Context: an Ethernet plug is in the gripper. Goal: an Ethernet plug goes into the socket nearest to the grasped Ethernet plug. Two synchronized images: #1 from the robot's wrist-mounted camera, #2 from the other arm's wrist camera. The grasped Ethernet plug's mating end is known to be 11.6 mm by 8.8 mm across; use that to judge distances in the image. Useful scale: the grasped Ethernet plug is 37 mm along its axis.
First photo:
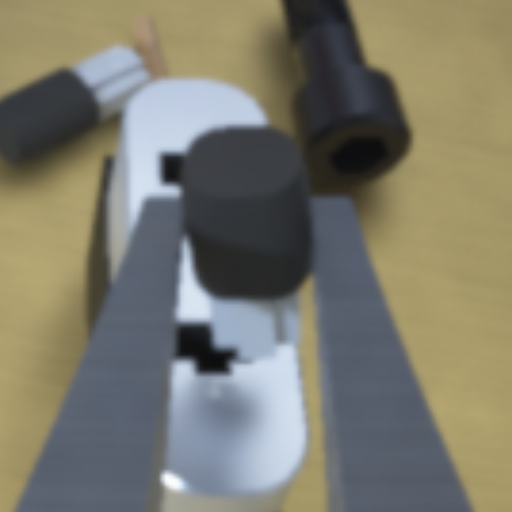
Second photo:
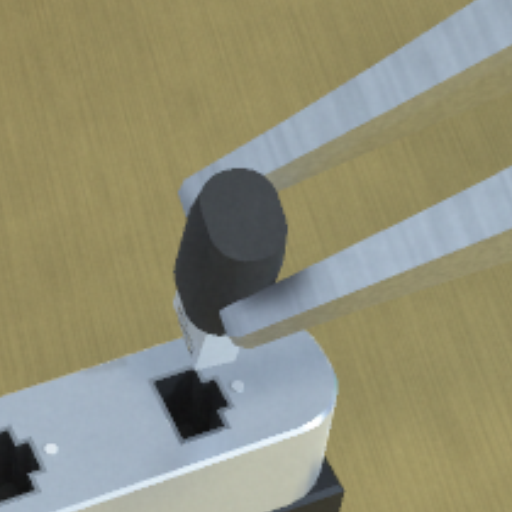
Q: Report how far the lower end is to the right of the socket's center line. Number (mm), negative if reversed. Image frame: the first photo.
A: +6
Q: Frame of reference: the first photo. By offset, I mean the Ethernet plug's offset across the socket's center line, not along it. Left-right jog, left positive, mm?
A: 6 mm
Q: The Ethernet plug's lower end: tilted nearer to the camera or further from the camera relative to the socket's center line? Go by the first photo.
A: further
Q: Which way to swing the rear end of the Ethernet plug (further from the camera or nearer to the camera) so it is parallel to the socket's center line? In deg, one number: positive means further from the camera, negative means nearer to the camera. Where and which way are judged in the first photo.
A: +5
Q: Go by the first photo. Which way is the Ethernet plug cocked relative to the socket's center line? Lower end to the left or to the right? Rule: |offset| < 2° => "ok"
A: right
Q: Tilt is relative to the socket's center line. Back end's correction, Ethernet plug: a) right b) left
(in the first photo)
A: a
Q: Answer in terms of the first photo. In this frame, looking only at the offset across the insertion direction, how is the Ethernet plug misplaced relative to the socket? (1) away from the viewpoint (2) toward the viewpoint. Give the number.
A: 2
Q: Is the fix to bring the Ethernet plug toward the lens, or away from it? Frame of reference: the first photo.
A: Away from the lens, 2 mm.
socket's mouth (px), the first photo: (210, 341)
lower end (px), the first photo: (258, 326)
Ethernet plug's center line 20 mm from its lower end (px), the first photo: (249, 242)
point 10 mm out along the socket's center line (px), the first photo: (222, 304)
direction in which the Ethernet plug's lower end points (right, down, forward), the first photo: [0.04, 0.67, 0.74]
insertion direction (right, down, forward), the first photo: [-0.21, 0.67, 0.71]
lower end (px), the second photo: (203, 332)
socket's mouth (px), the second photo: (188, 403)
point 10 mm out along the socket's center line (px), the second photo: (191, 365)
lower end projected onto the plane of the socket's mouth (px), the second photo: (199, 374)
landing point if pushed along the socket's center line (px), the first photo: (243, 365)
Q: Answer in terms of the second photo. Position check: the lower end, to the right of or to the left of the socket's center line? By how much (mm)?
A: right, 1 mm
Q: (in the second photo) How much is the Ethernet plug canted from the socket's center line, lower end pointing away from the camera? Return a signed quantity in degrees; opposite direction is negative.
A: +13
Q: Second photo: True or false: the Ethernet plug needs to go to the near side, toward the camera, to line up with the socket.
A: True
